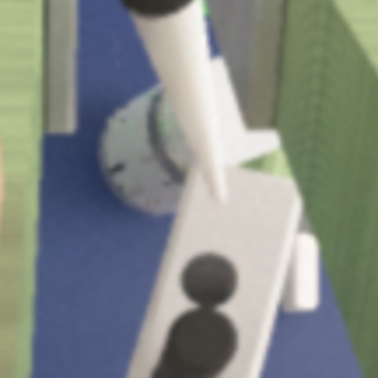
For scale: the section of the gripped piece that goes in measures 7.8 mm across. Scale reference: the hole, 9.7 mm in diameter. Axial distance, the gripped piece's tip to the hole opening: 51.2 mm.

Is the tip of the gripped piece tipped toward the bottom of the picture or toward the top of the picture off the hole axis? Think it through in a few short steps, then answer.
Tip at [219, 198]
20 mm back along its center line: [185, 76]
If it were straight, that would be at [238, 142]
The difference has a component of 78.8 px toward the top of the picture
At about 8.52 px/mm, that's 78.8 / 8.52 = 9.2 mm
Its back end leans asin(9.2 / 20) = 27° that way, so its tip points toward the bottom of the picture
Answer: Down
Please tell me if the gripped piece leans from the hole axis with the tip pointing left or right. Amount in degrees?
Right, 14 deg
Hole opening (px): [209, 280]
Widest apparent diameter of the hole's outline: 58 px
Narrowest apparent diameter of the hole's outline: 55 px
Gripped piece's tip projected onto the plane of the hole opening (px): [188, 288]
